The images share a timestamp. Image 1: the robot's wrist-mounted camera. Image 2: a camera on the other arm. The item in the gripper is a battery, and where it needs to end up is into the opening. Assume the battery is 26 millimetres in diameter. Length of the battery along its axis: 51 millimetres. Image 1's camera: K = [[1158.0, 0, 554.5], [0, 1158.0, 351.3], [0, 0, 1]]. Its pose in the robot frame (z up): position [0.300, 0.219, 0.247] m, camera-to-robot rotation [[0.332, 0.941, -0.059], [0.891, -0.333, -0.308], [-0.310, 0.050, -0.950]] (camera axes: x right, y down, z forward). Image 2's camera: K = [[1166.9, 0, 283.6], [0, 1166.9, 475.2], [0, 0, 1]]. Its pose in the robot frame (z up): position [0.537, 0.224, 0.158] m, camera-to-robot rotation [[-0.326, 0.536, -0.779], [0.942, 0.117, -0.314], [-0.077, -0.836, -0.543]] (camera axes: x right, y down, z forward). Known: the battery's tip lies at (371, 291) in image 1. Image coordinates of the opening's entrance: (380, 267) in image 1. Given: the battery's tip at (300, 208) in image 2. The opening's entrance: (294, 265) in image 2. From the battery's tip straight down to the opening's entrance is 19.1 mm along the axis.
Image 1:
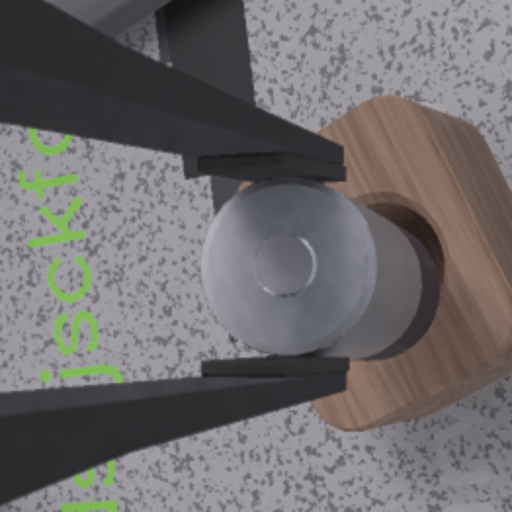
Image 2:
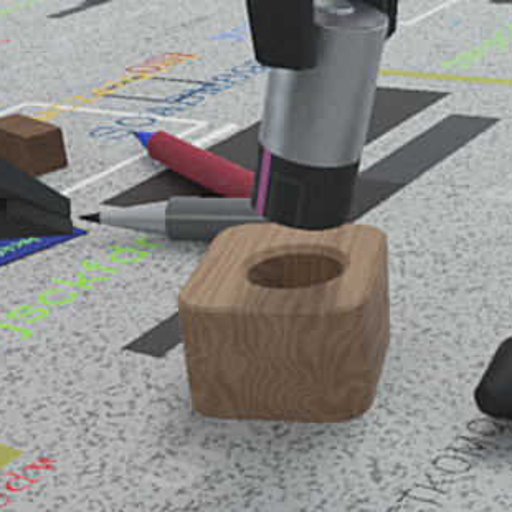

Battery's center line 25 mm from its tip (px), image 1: (334, 280)
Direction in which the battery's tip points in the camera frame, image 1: [0.08, 0.02, 1.00]
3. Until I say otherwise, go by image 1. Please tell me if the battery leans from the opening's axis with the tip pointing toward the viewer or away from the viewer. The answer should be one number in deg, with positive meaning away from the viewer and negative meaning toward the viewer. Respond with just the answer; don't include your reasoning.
13
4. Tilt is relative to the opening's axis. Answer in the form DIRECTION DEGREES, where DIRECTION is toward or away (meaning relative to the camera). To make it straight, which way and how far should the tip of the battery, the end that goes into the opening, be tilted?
toward 13
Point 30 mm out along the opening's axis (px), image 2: (285, 156)
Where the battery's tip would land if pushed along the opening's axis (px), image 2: (305, 277)
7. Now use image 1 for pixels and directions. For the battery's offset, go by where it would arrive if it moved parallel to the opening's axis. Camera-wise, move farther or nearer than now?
Farther
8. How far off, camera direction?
8 mm too close to the camera.
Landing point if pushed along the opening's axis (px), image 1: (414, 291)
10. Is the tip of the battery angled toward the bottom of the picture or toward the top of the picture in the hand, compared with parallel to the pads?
Down
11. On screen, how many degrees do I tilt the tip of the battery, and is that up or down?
5°, up
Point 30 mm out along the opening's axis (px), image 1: (304, 264)
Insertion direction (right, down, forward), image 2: [0.08, 0.84, 0.54]
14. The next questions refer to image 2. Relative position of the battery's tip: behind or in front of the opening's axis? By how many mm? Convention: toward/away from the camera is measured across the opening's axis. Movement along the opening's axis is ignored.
In front, 9 mm
